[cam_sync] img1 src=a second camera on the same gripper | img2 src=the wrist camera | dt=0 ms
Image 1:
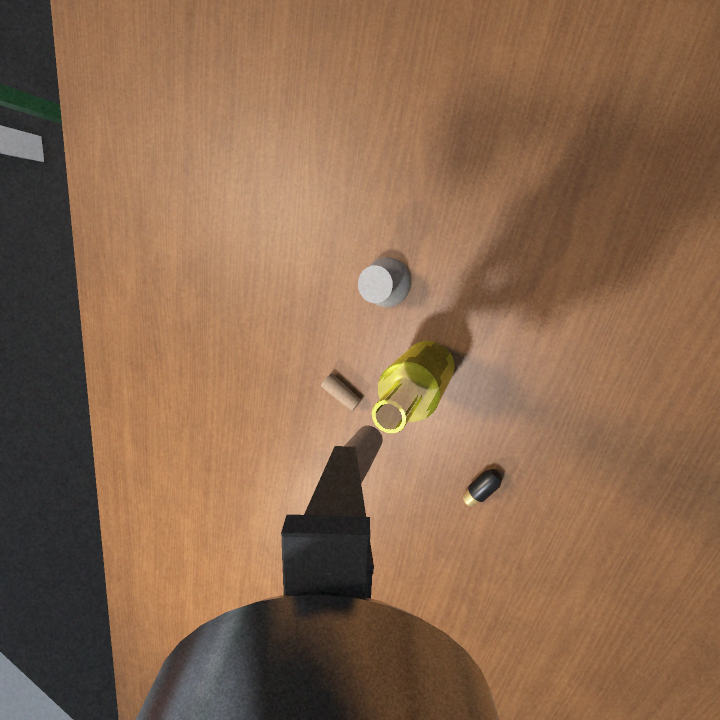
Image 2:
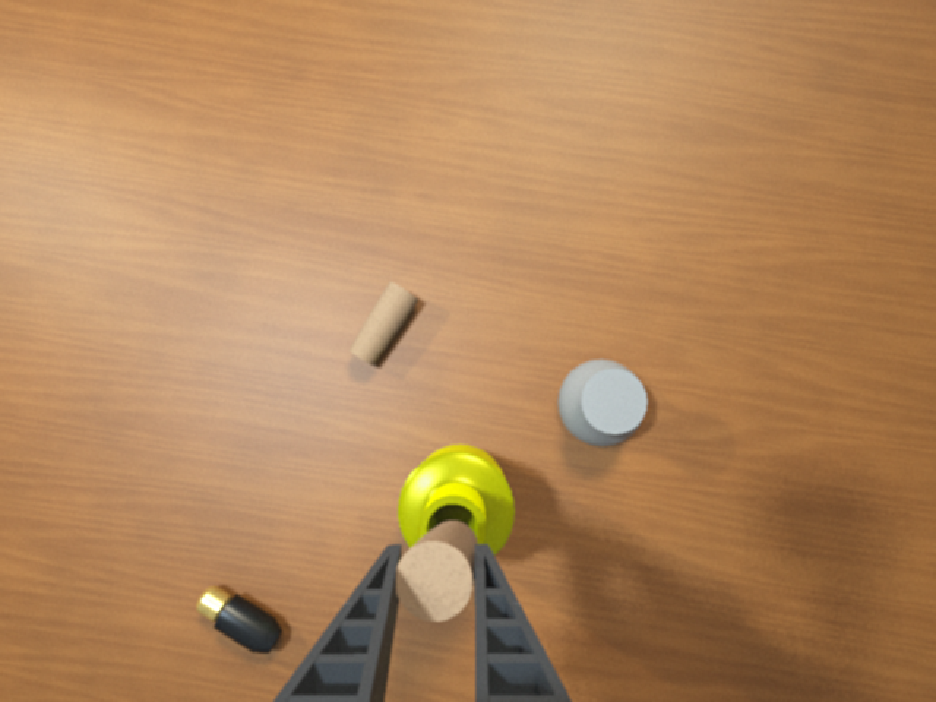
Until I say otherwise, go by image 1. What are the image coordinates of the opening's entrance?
(388, 416)

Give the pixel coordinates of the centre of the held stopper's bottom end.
(370, 437)

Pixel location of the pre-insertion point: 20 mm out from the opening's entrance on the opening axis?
(378, 430)

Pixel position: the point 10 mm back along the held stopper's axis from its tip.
(363, 446)

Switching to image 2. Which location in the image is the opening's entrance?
(452, 530)

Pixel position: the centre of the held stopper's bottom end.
(452, 546)

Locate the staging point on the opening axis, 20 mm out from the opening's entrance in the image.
(450, 540)

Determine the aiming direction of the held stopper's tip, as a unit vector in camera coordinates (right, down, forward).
[0.08, 0.10, 0.99]

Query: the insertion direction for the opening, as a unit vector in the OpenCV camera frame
[0.01, 0.10, 1.00]

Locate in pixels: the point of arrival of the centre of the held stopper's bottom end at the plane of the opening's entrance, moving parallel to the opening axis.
(455, 528)

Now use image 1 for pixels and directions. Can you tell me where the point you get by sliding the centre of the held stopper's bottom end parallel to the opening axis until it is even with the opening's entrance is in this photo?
(387, 415)

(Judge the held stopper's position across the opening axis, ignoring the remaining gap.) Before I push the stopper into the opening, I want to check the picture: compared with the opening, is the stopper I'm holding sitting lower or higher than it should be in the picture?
higher

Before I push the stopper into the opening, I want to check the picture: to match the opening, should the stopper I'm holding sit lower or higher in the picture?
lower

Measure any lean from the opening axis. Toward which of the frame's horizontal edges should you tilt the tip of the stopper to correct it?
Toward the bottom edge

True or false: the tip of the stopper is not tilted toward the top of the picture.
False
